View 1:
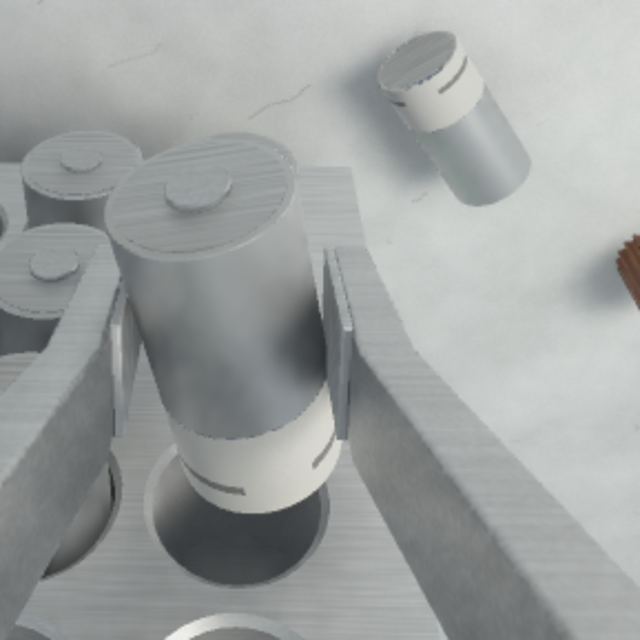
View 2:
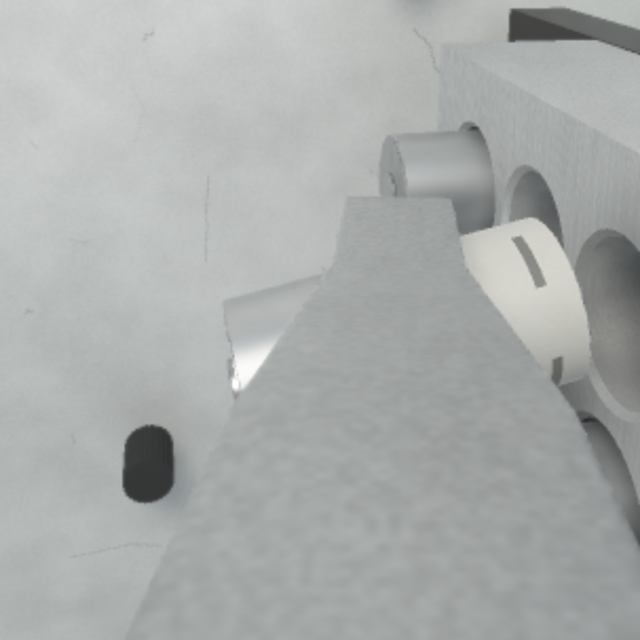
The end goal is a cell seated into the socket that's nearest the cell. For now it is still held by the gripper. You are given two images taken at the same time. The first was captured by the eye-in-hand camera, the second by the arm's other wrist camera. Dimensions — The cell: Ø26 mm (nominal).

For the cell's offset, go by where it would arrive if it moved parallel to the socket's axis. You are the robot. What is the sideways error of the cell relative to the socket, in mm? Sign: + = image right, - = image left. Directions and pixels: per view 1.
+3.7 mm

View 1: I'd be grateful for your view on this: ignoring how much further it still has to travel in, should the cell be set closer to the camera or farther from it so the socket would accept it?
closer

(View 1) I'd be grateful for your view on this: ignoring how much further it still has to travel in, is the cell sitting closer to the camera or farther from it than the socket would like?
farther

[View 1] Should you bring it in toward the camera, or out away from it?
In toward the camera

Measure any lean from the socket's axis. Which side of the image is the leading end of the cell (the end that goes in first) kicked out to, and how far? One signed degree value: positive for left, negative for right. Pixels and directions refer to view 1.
-11°
